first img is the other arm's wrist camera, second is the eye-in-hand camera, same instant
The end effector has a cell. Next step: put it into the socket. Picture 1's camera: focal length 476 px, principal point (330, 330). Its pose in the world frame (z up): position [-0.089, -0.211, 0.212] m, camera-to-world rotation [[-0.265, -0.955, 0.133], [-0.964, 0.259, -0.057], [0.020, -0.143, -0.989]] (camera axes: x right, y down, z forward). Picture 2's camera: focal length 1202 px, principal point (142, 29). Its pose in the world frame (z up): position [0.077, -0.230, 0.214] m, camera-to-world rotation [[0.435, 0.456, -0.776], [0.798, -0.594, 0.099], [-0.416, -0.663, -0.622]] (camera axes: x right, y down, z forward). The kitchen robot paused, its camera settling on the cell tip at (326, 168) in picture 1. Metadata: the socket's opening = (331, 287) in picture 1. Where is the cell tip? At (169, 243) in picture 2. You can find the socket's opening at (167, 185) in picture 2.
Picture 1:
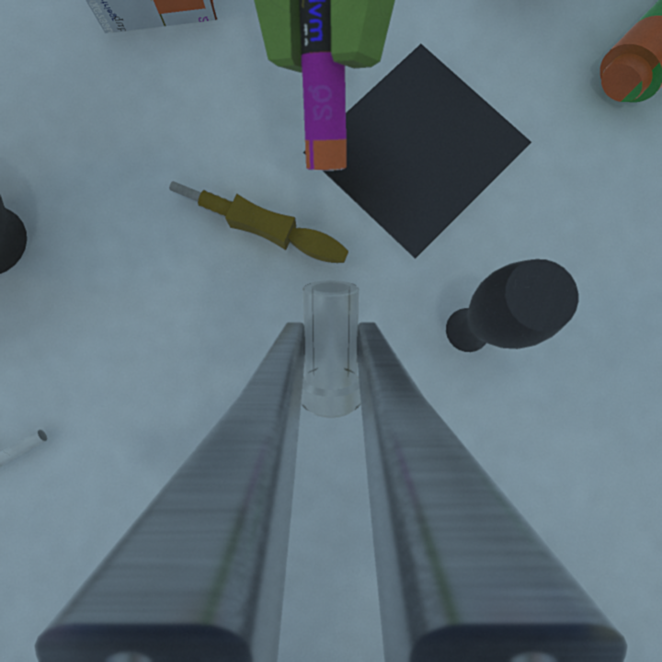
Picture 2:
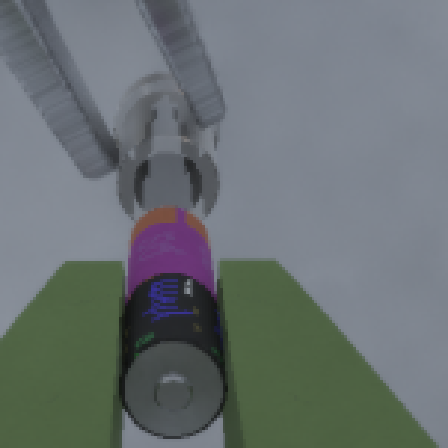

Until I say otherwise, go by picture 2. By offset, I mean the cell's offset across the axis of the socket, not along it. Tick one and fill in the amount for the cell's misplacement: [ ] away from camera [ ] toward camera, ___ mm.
Toward camera, 3 mm
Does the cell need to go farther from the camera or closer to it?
Farther from the camera, by 3 mm.
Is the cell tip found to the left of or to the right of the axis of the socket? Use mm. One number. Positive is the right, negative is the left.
0
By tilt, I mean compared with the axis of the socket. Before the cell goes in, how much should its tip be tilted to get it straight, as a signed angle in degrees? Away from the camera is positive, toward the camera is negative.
-3°
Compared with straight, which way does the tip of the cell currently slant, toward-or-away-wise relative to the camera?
Away from the camera
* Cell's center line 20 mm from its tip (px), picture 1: (324, 82)
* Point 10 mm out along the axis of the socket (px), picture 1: (331, 253)
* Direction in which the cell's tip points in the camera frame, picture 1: [0.02, 0.91, 0.40]
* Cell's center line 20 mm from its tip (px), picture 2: (170, 298)
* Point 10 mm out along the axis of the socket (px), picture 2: (168, 206)
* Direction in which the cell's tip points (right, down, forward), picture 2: [0.01, -0.14, 0.99]
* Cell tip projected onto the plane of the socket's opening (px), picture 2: (166, 167)
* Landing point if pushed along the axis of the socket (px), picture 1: (326, 289)
